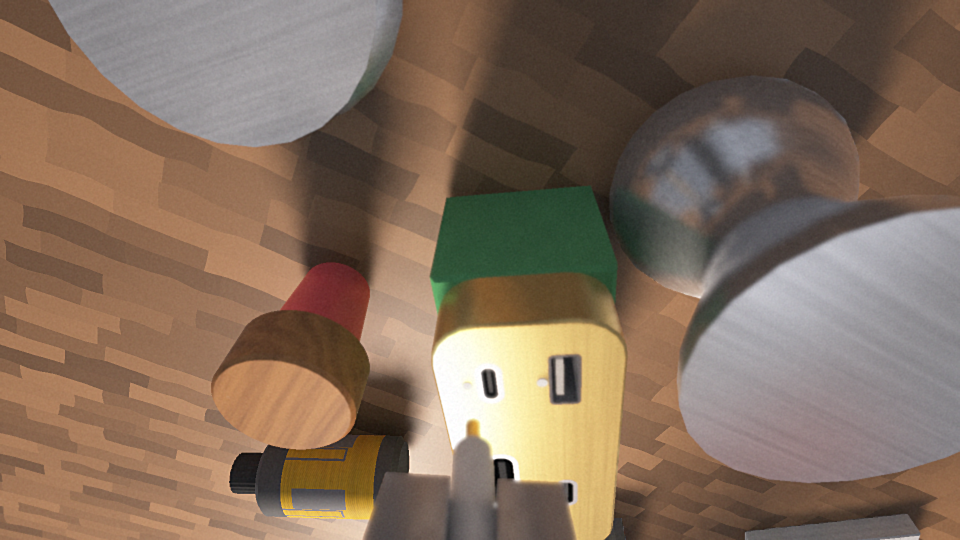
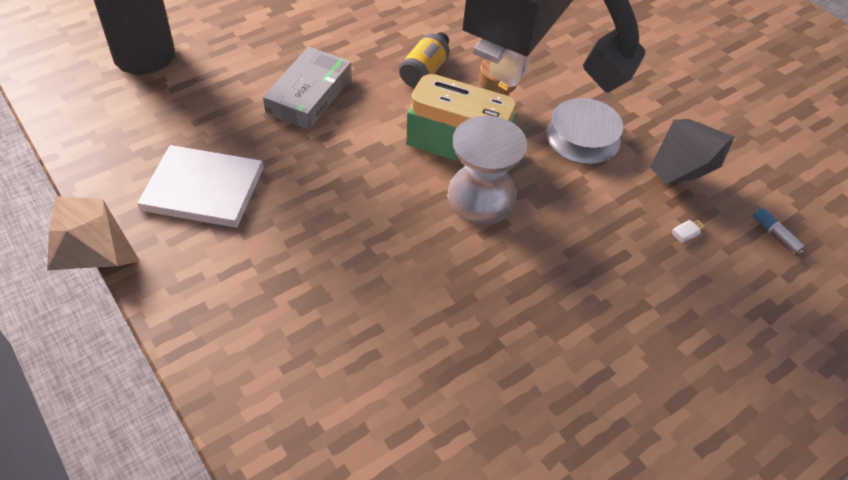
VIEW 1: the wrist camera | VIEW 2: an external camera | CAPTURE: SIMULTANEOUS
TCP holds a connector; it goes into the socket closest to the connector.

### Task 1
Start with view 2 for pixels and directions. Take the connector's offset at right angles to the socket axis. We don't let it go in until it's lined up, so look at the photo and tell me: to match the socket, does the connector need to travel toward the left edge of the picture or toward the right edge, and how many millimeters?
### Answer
Toward the left edge, 3 mm

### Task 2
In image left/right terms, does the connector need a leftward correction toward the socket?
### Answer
Yes

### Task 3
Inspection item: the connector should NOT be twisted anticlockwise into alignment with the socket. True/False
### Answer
False

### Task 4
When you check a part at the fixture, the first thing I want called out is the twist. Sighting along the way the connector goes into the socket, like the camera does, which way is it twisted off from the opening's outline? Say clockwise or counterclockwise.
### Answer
clockwise

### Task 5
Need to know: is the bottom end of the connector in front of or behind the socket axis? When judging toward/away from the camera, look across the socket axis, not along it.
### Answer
Behind

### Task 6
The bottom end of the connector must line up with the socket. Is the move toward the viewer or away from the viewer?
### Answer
Toward

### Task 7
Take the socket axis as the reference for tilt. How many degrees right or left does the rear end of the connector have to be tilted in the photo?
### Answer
11° left.

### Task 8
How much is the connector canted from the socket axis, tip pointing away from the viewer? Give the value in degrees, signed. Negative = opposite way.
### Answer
7
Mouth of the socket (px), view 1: (489, 383)
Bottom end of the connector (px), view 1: (472, 437)
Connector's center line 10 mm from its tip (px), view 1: (471, 485)
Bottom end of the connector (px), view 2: (503, 87)
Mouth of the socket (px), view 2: (496, 101)
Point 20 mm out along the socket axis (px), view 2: (499, 81)
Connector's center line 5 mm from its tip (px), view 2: (505, 83)
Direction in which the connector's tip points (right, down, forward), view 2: [-0.21, 0.48, 0.85]
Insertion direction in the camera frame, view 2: [-0.04, 0.61, 0.79]
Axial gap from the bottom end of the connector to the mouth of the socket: 14 mm
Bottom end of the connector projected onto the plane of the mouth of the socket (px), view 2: (500, 100)
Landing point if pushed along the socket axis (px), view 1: (476, 374)
